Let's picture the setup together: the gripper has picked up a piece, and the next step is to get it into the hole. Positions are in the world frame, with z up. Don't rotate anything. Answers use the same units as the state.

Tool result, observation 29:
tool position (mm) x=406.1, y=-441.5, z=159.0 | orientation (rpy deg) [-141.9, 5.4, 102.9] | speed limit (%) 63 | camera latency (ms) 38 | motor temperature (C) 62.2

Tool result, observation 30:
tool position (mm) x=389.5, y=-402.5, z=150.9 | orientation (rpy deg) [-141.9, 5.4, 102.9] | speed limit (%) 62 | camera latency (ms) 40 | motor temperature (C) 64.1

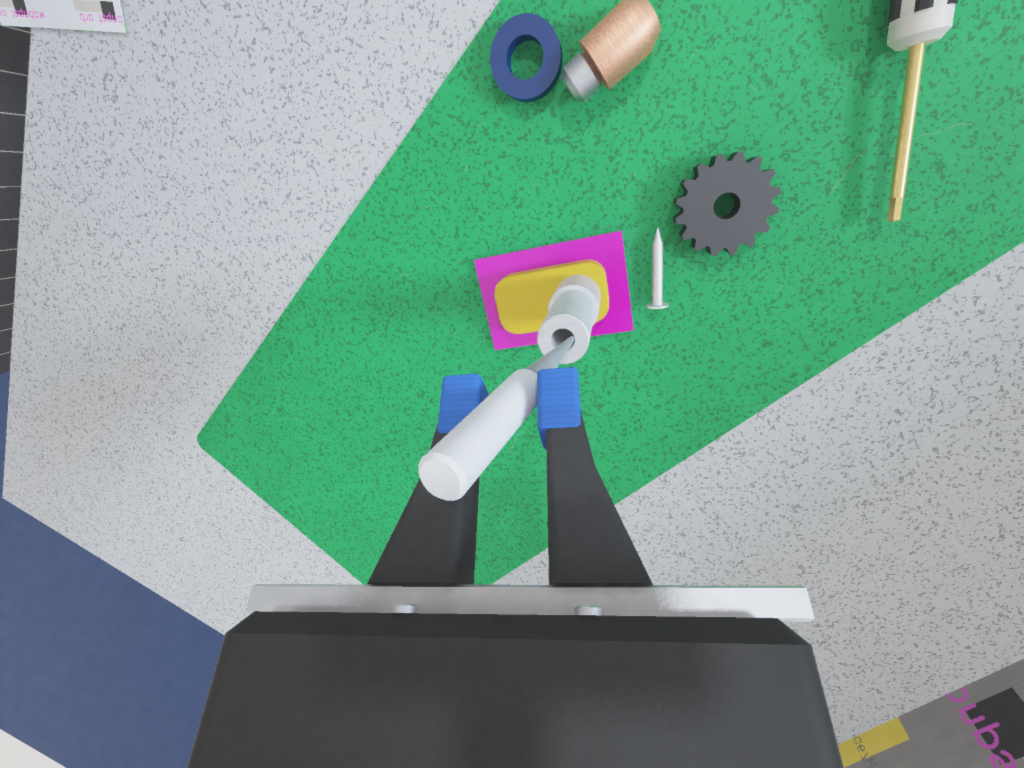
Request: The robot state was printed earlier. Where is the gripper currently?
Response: x=389.5, y=-402.5, z=150.9

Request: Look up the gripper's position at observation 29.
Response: x=406.1, y=-441.5, z=159.0

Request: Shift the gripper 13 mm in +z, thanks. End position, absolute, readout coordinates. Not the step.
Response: x=389.5, y=-402.5, z=163.9
